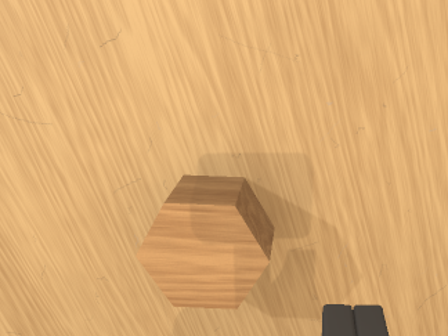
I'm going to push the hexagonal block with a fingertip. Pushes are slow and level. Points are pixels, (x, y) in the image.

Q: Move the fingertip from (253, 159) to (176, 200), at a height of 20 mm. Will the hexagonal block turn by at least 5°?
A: Yes.
